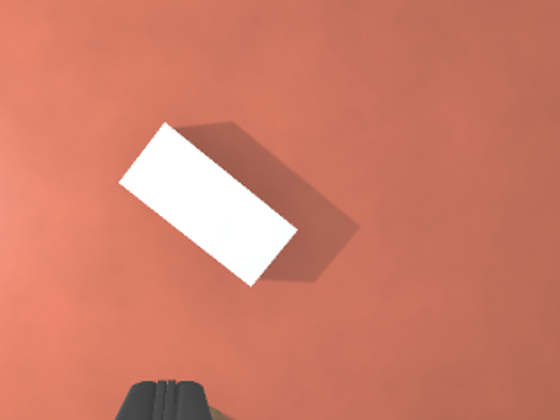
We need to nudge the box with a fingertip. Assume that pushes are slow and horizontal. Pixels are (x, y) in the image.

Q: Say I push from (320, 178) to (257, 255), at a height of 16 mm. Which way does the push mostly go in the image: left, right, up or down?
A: down

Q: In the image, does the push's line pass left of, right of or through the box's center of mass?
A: Right of it

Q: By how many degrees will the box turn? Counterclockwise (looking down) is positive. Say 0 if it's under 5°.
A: -32
